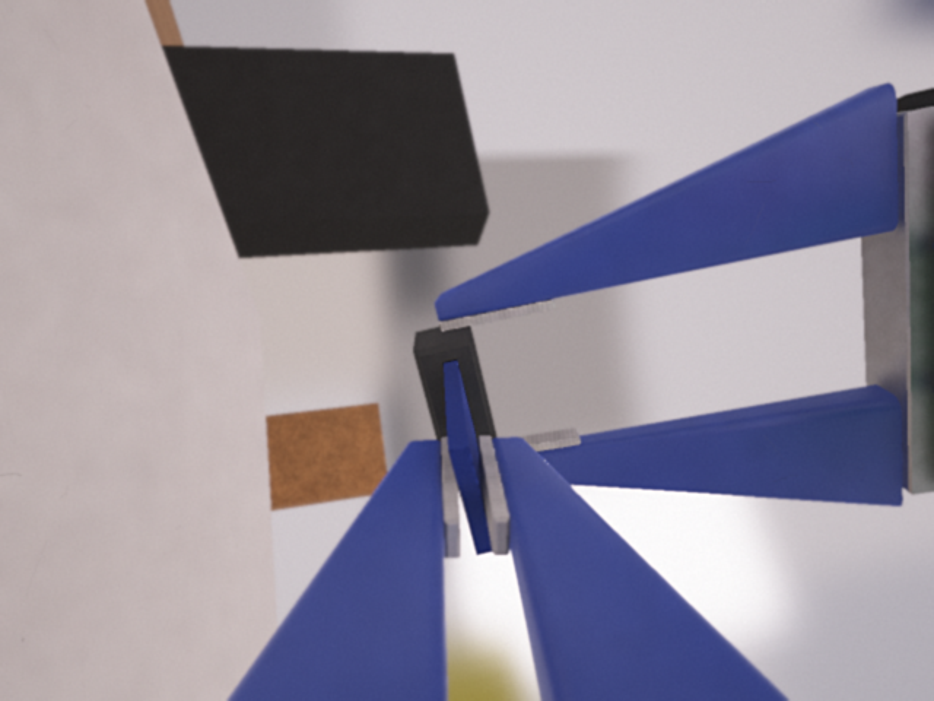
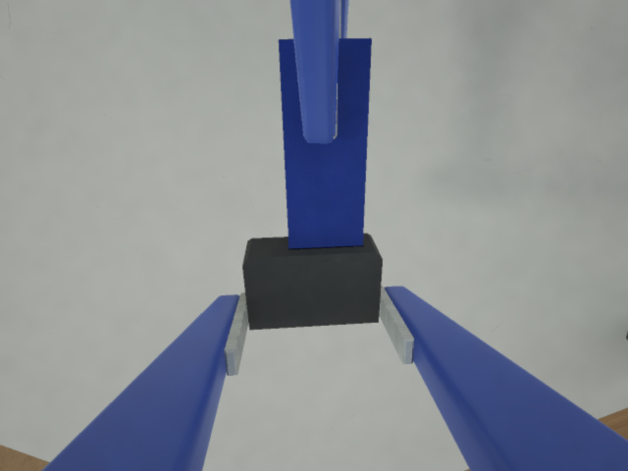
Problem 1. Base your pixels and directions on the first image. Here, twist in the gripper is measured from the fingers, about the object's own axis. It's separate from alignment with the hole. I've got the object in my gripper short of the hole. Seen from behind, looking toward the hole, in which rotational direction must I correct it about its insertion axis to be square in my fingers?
Clockwise
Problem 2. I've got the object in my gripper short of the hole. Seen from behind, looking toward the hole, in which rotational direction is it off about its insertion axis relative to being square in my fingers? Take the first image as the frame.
Counter-clockwise
